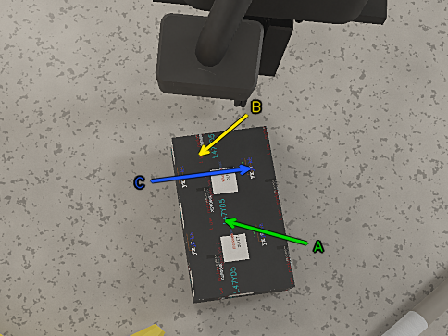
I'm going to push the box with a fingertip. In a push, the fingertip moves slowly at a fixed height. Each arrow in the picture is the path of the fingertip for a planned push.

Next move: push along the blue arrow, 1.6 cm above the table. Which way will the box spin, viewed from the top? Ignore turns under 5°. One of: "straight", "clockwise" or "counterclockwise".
clockwise
